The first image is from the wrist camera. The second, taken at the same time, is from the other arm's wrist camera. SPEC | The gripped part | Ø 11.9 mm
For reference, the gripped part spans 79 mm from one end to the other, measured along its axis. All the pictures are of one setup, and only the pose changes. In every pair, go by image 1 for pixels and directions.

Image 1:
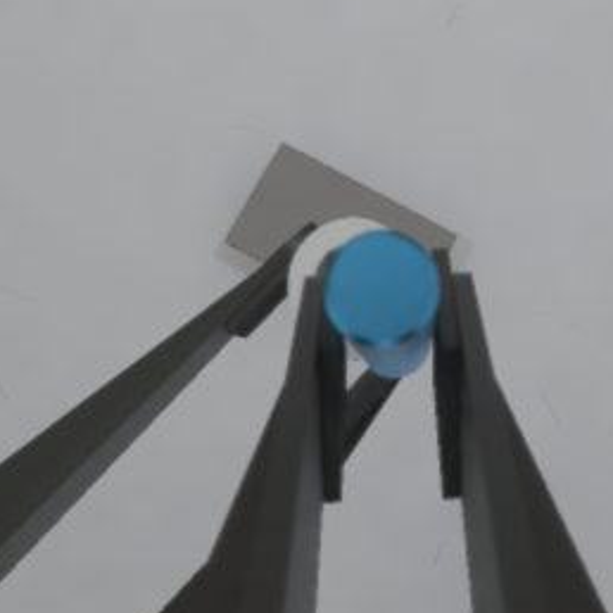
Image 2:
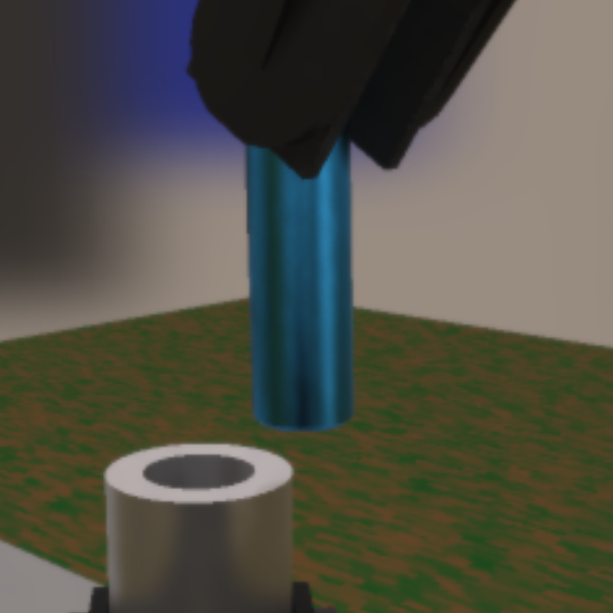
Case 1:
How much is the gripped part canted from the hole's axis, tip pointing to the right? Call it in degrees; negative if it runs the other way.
1

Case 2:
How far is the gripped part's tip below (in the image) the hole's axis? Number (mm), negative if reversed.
10.0
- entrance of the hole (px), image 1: (352,282)

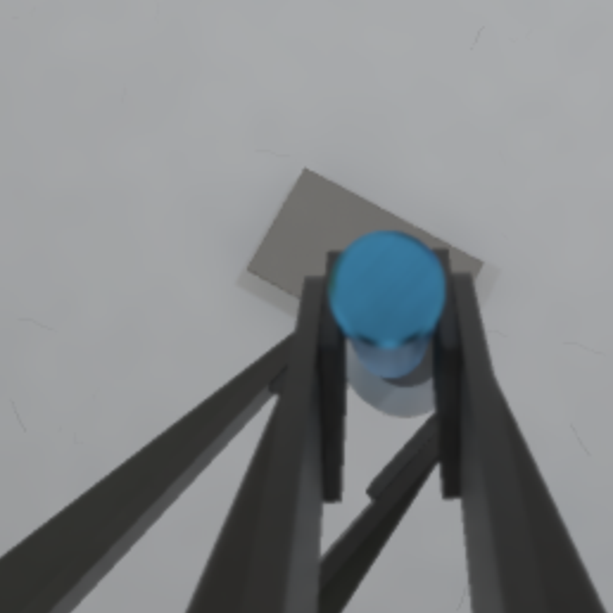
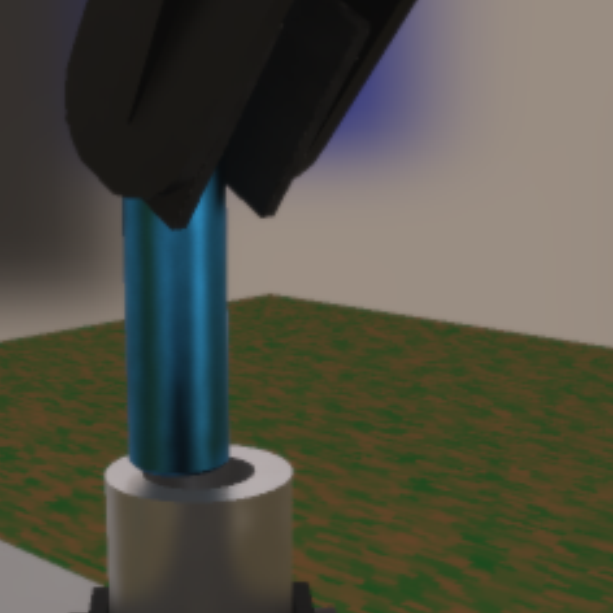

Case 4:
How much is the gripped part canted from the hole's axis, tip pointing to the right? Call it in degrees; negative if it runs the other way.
0

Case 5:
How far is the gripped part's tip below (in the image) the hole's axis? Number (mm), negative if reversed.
-0.6
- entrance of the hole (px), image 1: (406,344)

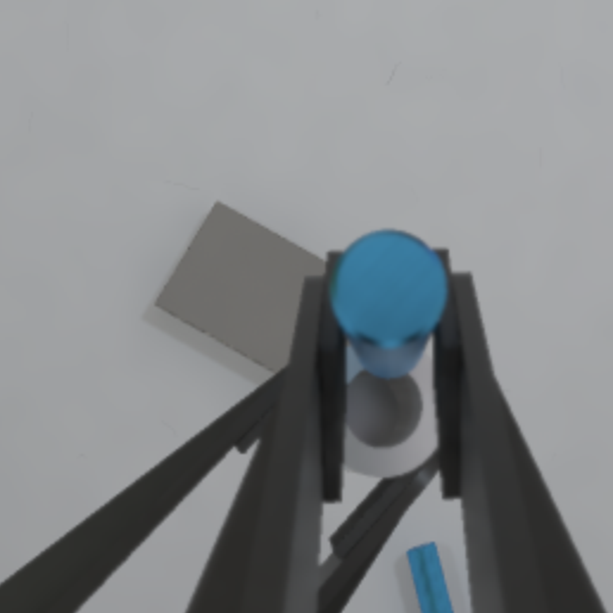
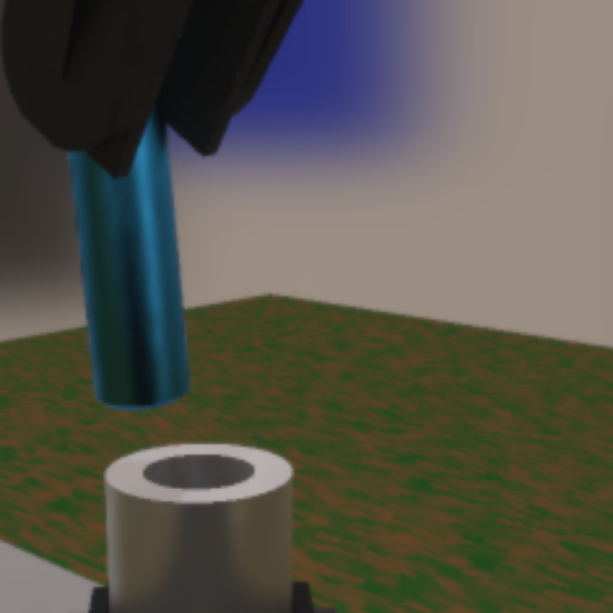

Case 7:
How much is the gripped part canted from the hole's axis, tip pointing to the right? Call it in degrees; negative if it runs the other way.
6

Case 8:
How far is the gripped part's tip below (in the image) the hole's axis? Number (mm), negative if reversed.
-9.8
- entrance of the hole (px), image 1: (383,405)
